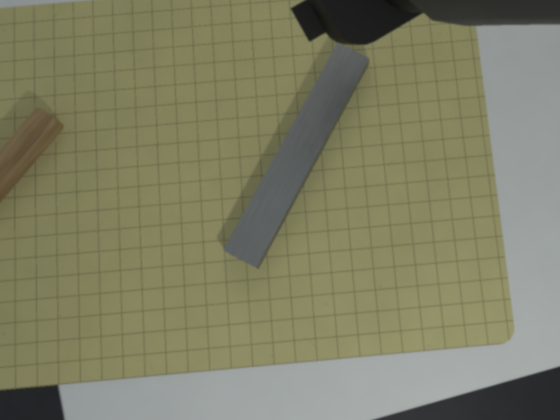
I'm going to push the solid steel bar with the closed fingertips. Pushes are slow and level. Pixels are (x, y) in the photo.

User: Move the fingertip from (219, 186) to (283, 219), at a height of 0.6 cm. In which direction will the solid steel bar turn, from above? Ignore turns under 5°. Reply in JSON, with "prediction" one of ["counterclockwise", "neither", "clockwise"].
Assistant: {"prediction": "counterclockwise"}

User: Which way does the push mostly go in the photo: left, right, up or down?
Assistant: right
